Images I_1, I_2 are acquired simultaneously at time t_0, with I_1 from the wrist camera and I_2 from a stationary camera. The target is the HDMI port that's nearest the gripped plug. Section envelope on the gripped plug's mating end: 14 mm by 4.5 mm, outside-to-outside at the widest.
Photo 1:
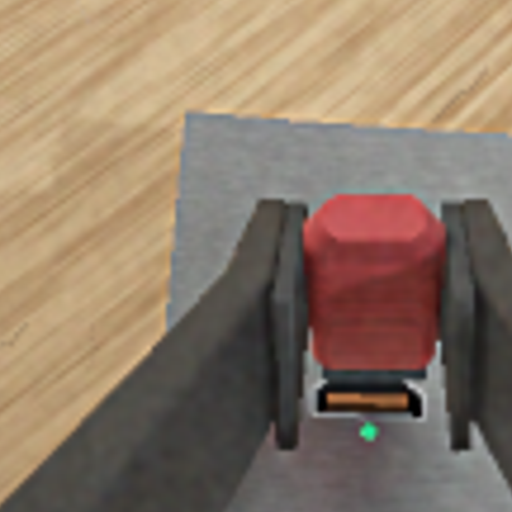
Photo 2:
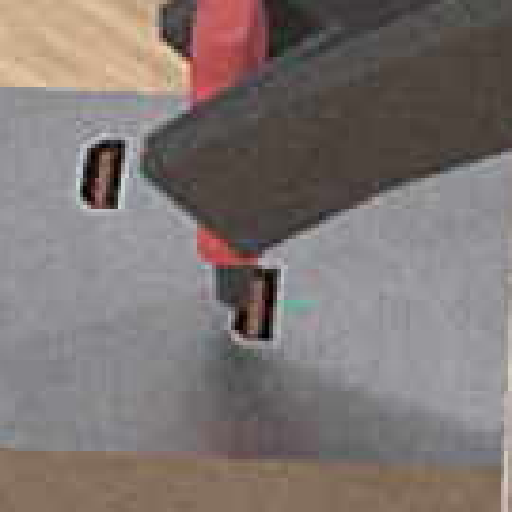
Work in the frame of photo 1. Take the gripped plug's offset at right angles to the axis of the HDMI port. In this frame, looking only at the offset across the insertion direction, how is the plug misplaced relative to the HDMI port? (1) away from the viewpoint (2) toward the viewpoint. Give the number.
1
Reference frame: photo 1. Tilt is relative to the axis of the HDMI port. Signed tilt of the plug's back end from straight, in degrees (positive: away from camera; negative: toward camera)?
-2°
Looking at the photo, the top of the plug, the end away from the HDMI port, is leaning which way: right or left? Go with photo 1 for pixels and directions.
left
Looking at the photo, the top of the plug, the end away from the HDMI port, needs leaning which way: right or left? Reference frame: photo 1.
right
